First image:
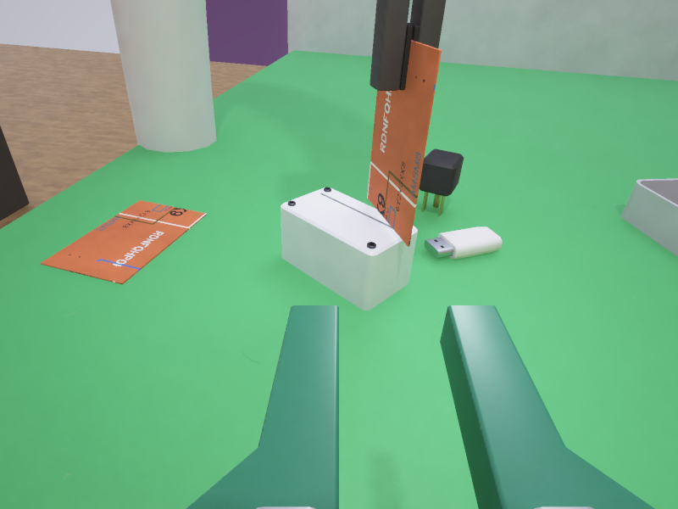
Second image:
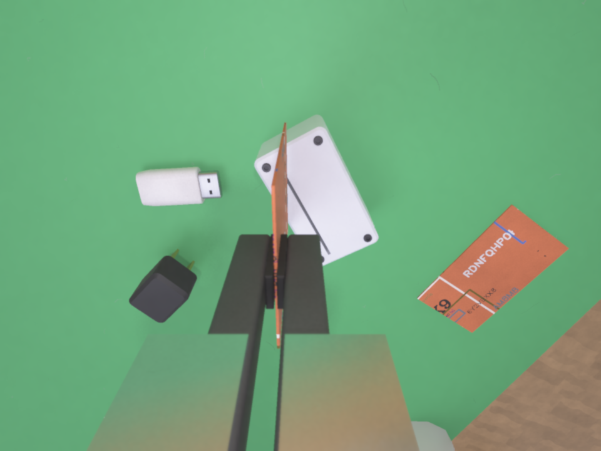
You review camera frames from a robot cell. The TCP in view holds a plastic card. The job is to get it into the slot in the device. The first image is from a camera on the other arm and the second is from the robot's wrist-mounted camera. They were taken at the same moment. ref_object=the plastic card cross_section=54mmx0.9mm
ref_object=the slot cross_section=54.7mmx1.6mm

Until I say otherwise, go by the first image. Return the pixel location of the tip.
(386, 220)
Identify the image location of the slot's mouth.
(354, 209)
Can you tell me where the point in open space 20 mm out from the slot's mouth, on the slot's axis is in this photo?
(357, 176)
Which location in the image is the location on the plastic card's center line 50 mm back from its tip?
(398, 125)
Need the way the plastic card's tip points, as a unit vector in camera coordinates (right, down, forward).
[-0.05, 0.84, 0.55]
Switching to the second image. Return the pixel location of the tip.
(286, 178)
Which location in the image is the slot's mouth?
(306, 214)
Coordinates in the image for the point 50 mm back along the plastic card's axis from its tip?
(281, 222)
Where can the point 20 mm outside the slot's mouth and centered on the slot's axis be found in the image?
(307, 231)
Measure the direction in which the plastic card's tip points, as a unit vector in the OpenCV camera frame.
[0.00, -0.43, 0.90]
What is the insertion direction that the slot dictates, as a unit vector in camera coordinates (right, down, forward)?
[0.00, -0.43, 0.90]
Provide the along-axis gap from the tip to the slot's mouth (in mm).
3 mm
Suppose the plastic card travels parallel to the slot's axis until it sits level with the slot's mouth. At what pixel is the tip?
(286, 176)
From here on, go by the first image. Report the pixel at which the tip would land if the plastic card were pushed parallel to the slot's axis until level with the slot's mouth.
(385, 225)
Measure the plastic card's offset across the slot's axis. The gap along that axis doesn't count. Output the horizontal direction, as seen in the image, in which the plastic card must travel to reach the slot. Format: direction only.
left
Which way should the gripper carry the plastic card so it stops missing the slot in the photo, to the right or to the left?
It should carry it to the left.
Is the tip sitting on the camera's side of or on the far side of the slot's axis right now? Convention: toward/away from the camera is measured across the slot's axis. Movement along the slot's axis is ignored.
Camera's side
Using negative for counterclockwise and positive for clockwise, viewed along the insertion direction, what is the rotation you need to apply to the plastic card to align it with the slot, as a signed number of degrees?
-28°
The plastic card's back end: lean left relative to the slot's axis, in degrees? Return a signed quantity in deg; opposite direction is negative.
0
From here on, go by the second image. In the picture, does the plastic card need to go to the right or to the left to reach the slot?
It needs to go to the right.
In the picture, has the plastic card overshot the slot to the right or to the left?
It has overshot to the left.
